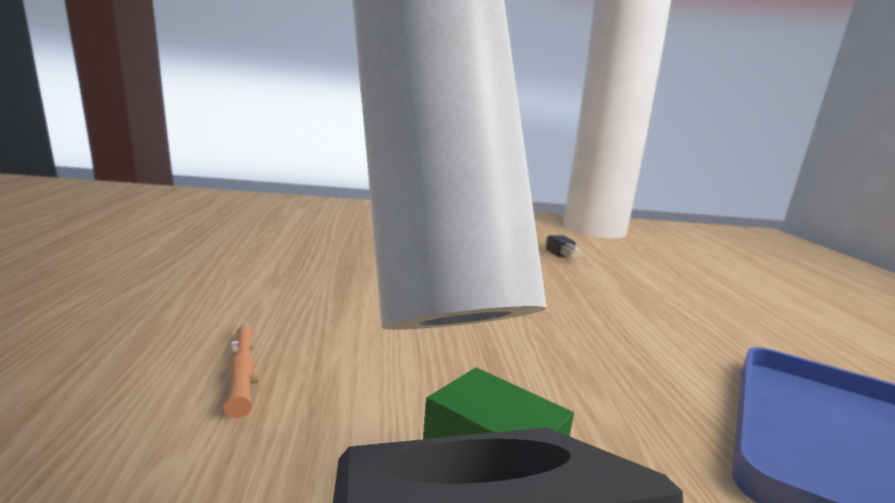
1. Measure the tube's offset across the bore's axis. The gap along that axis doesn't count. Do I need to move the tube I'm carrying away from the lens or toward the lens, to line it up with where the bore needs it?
I need to move it toward the lens.
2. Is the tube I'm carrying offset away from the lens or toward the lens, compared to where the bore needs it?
It's offset away from the lens.
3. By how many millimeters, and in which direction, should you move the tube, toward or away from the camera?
2.7 mm toward the camera
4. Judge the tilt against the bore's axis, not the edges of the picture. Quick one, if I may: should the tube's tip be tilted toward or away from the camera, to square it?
Away
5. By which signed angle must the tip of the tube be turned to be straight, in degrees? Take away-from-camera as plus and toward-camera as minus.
+2°
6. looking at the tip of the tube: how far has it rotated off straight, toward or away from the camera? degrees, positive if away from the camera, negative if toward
-2°
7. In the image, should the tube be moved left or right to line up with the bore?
Right
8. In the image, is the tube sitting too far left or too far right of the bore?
Left
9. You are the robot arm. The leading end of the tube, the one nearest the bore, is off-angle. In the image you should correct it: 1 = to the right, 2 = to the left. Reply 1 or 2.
2
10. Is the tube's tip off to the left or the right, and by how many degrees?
The right, 4°
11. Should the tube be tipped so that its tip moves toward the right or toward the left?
Its tip should move toward the left.
